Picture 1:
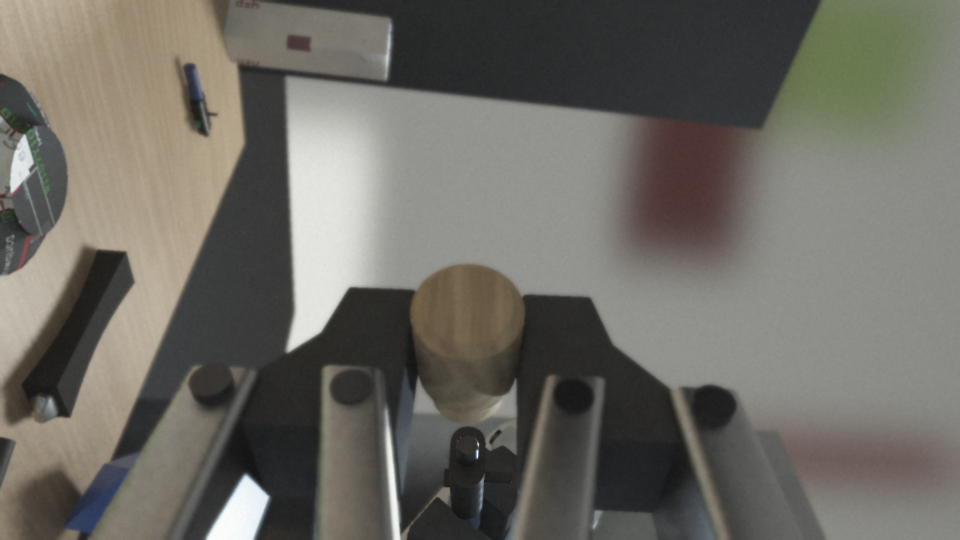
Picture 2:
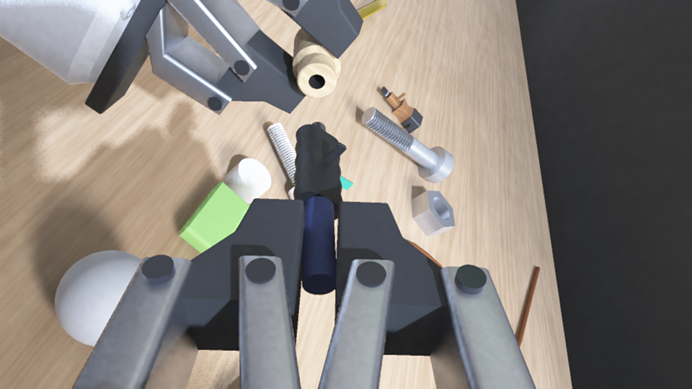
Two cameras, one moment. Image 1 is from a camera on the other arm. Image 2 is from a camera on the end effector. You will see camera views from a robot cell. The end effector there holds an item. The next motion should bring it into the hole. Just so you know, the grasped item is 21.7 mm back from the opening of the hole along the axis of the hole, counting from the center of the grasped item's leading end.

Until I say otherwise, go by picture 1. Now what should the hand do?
It's lined up and straight, so slide it straight in.
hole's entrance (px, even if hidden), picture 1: [467, 390]
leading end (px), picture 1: [467, 444]
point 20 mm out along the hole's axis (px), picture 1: [467, 440]
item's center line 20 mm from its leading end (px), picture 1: [467, 481]
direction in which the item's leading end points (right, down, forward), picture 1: [0.02, -0.58, -0.81]
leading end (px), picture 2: [317, 127]
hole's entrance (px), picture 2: [316, 81]
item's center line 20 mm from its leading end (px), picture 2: [318, 181]
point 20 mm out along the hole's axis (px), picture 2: [317, 123]
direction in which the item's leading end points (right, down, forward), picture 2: [-0.05, -0.68, 0.73]
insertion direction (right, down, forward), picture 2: [-0.05, -0.68, 0.73]
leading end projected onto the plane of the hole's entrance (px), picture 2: [316, 81]
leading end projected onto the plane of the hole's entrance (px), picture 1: [467, 390]
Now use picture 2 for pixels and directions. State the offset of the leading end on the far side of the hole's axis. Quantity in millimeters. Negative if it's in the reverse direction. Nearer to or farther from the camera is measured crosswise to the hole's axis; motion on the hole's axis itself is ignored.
-0.1
